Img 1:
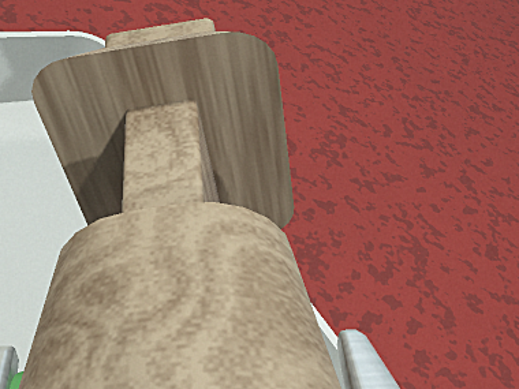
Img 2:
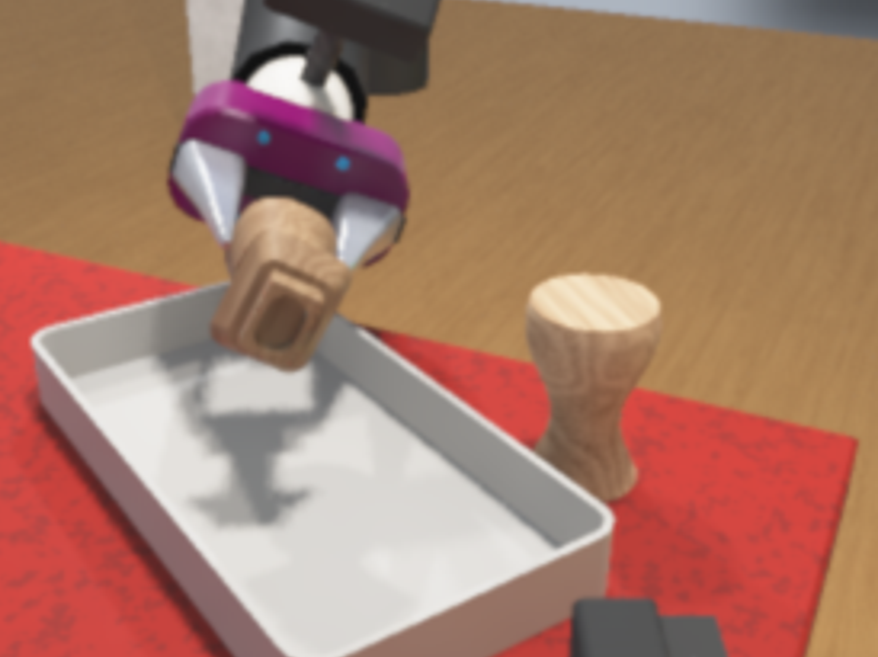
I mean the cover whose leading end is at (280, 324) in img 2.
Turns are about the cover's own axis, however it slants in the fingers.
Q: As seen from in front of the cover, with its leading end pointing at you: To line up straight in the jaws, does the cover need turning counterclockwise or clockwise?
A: counterclockwise
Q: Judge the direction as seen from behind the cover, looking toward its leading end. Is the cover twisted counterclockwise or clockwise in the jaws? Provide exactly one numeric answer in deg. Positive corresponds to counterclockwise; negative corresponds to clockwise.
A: 8
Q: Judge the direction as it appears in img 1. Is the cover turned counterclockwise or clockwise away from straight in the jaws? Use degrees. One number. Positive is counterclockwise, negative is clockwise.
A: 8
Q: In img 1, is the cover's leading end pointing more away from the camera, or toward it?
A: away
